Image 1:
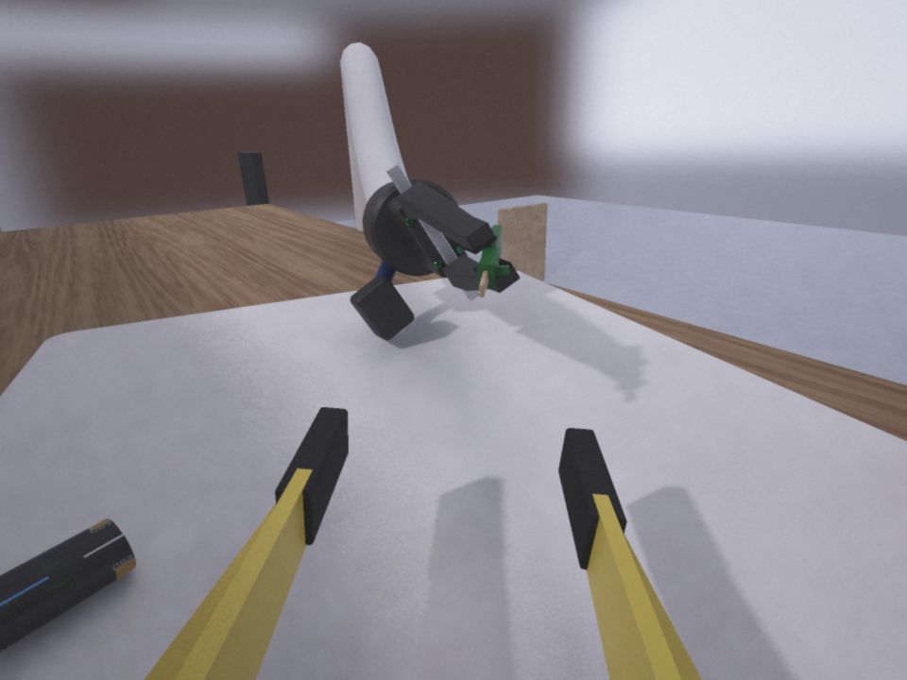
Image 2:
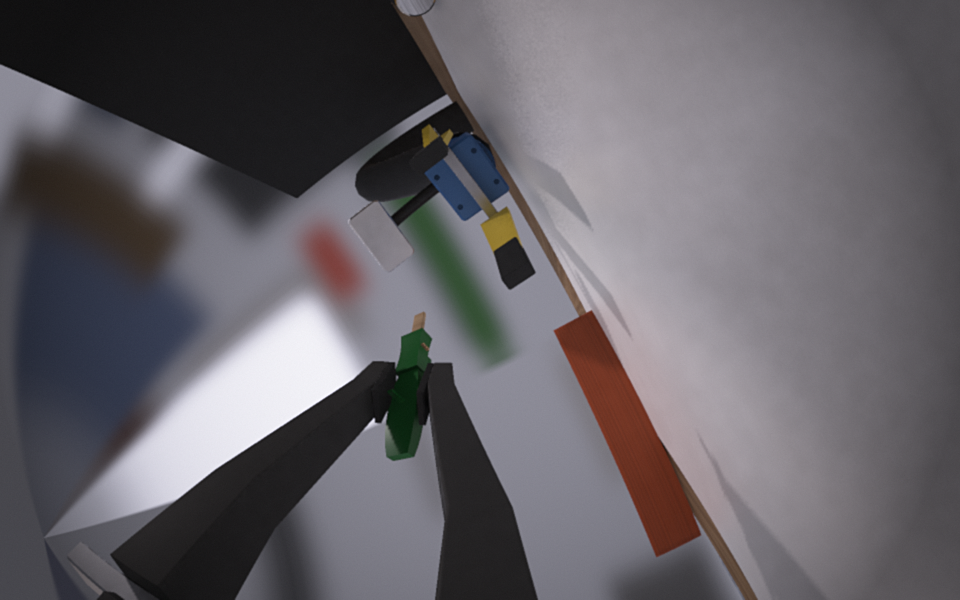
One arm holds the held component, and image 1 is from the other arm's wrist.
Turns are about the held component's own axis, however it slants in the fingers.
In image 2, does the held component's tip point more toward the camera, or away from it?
away
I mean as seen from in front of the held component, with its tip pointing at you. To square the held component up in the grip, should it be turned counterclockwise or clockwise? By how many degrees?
counterclockwise, 28.7°
